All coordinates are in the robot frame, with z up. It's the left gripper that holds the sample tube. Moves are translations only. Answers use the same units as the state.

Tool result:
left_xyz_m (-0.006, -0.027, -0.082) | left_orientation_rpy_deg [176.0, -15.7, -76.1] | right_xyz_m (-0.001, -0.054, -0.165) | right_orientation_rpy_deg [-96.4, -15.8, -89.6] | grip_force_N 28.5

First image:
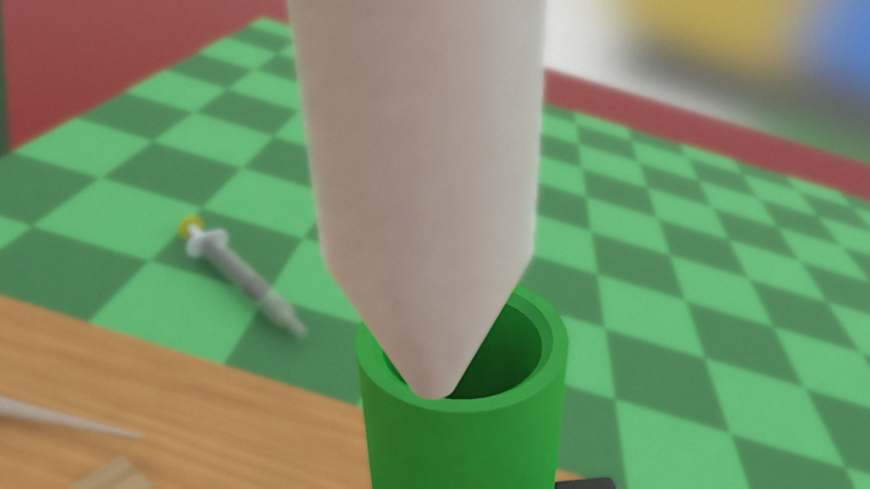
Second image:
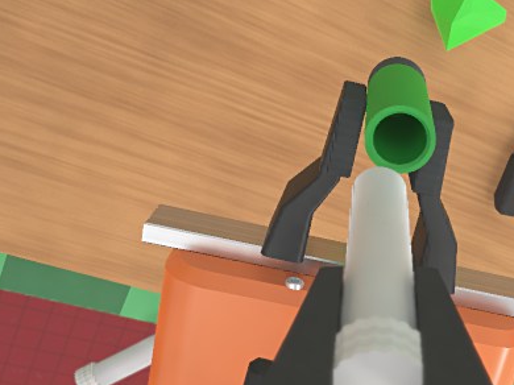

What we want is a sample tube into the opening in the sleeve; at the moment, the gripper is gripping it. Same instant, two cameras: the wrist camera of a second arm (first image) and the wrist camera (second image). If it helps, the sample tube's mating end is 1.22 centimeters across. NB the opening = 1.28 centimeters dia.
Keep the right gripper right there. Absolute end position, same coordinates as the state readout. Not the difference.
(-0.001, -0.054, -0.165)
